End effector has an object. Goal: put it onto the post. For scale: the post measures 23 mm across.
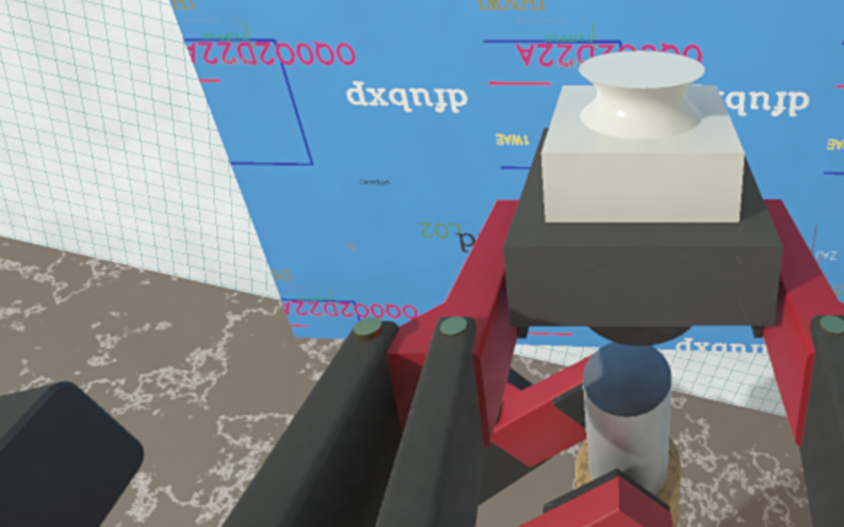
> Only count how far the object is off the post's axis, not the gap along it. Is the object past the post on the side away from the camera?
Yes
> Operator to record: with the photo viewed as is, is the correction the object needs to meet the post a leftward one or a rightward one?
Leftward
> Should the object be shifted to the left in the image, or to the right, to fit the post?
It should be shifted to the left.
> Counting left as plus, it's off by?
-3.2 mm
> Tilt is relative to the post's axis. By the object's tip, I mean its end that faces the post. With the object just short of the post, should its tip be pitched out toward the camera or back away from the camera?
Back away from the camera
